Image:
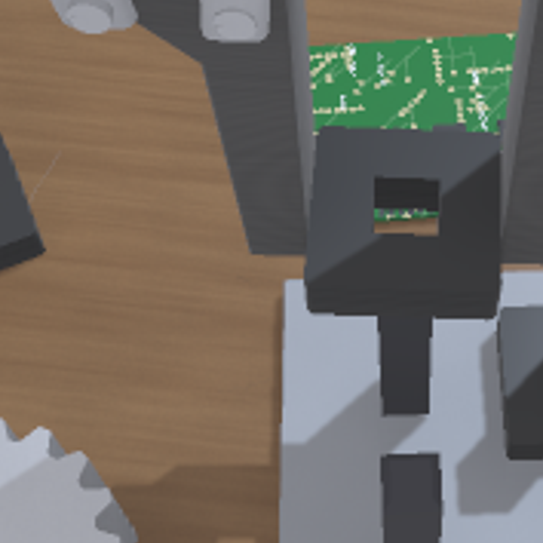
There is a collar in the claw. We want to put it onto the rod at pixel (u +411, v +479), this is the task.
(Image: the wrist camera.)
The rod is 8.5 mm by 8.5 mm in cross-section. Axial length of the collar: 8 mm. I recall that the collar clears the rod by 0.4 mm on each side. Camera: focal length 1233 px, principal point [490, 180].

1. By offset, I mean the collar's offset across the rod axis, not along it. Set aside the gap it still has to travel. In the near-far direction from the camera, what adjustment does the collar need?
Move it nearer the camera.
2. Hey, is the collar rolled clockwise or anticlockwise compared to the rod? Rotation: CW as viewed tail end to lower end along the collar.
clockwise
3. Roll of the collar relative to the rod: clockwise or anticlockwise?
clockwise
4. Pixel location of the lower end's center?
[405, 236]
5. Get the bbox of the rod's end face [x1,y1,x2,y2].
[390, 458, 433, 500]
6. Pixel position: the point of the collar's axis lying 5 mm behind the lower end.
[406, 218]
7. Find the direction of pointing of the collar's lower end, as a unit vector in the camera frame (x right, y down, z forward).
[-0.07, 0.57, 0.82]
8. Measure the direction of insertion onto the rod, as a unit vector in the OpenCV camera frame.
[-0.06, 0.53, 0.84]
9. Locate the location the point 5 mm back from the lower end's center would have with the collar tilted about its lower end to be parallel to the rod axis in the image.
[405, 219]
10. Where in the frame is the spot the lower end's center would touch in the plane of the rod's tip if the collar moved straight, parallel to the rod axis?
[405, 273]
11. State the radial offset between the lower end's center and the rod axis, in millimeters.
33 mm
